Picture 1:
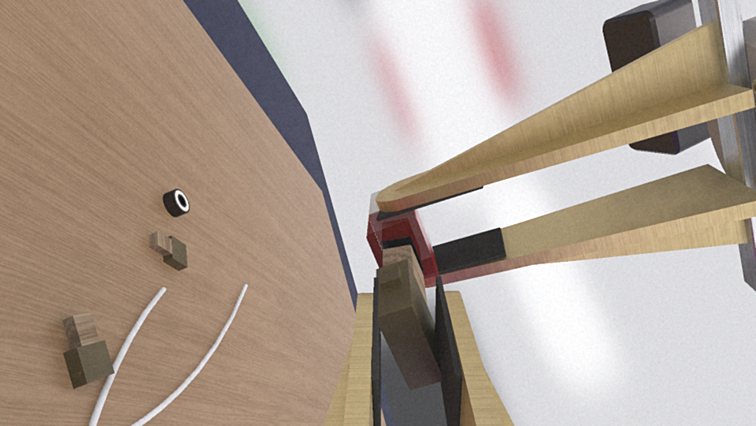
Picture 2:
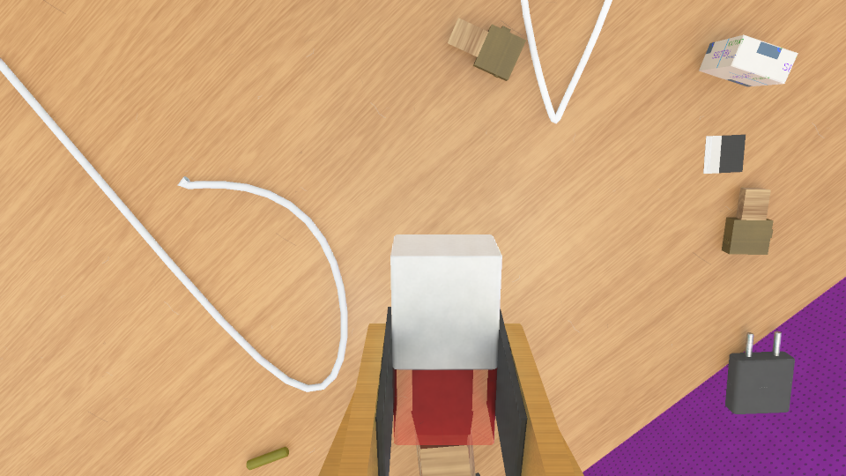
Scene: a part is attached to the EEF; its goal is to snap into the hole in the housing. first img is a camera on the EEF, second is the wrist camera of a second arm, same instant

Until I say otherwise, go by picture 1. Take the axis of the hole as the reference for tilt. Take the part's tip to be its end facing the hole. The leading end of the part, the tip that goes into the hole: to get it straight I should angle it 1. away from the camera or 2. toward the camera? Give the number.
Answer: 1
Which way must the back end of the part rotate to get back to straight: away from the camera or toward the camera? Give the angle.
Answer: Toward the camera, 6°
